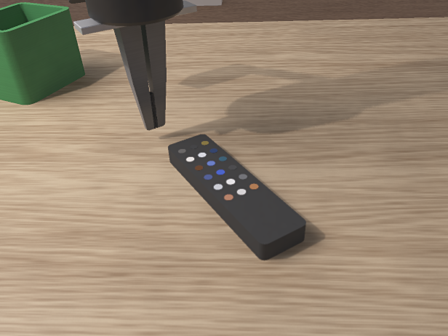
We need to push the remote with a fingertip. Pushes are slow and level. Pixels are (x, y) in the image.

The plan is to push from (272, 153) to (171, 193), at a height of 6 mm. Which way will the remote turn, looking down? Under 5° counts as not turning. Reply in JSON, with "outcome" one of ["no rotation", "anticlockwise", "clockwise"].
{"outcome": "anticlockwise"}
